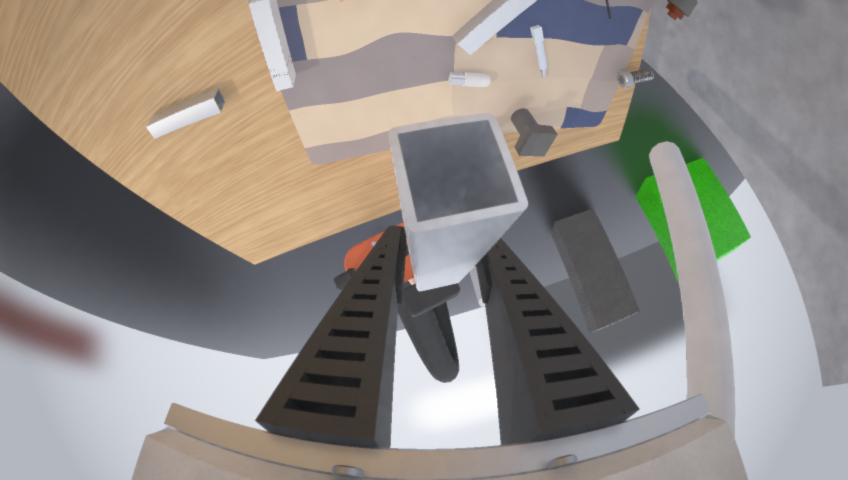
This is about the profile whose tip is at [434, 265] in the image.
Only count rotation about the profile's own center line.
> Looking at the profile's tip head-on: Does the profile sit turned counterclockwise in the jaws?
no
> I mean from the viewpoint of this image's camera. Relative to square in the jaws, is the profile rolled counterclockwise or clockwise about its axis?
counterclockwise
